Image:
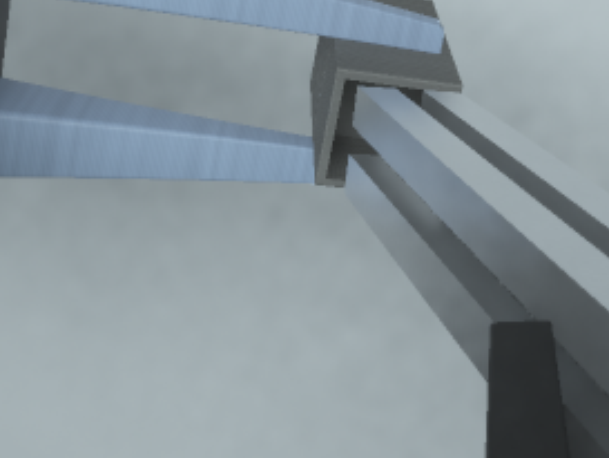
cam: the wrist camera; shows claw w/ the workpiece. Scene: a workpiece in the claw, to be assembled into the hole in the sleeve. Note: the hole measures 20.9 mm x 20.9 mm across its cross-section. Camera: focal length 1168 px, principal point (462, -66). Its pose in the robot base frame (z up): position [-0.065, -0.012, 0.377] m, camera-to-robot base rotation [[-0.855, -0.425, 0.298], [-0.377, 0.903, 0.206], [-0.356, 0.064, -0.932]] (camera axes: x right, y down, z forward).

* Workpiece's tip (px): (402, 142)
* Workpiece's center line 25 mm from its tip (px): (443, 180)
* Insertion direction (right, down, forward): [-0.14, -0.28, 0.95]
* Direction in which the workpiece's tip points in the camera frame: [-0.32, -0.09, 0.94]
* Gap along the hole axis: 7.7 mm
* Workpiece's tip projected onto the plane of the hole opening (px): (399, 124)
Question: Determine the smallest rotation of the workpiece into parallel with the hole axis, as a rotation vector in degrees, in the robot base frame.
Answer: [-12, 6, -7]
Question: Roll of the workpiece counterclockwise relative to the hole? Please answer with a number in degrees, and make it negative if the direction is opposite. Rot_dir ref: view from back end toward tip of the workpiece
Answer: +2
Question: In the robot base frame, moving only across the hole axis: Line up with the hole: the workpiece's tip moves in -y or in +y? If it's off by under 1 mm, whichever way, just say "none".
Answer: +y
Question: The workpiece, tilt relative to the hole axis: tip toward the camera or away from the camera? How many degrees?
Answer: 9° away
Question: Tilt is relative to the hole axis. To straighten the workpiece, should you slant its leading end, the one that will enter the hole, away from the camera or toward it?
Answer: toward
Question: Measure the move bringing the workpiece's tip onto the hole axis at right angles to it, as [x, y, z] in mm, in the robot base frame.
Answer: [0.8, 2.9, 0.5]
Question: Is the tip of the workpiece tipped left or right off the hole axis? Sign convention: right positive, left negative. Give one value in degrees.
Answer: -12
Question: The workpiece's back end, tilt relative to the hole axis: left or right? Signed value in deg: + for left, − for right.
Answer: -12
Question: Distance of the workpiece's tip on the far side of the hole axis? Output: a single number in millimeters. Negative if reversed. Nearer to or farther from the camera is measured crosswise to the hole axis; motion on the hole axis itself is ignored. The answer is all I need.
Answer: -2.0
